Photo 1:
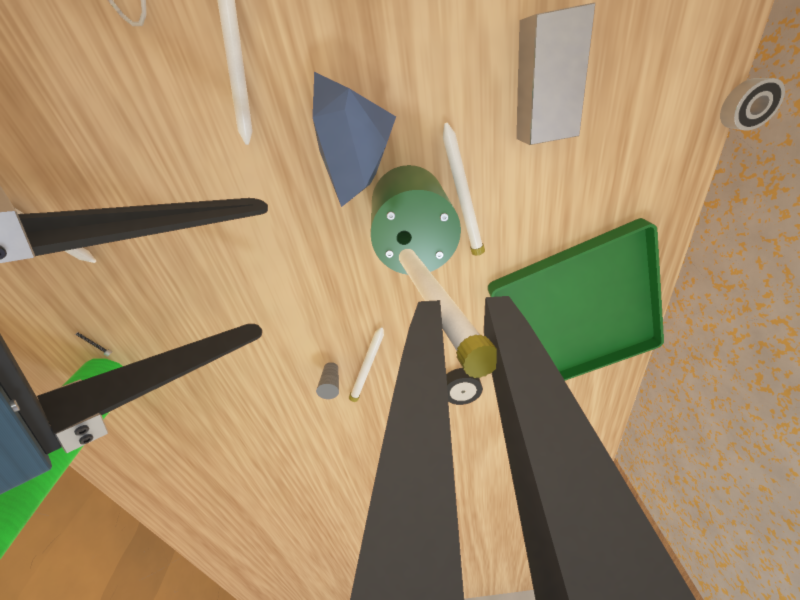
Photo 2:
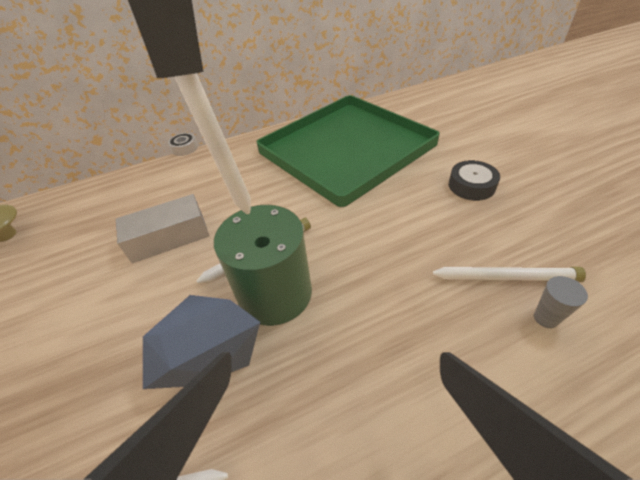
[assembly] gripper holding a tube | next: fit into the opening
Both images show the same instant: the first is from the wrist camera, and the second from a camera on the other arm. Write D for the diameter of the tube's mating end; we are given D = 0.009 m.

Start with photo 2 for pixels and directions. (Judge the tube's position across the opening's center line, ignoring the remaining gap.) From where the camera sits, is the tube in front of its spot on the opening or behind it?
in front
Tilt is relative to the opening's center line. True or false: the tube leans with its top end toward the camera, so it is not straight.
False
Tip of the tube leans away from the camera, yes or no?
No
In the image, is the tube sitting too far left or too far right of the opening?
Left
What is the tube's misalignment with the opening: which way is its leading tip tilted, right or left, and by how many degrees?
Right, 7 degrees
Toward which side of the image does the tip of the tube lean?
Right
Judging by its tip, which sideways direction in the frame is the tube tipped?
Right
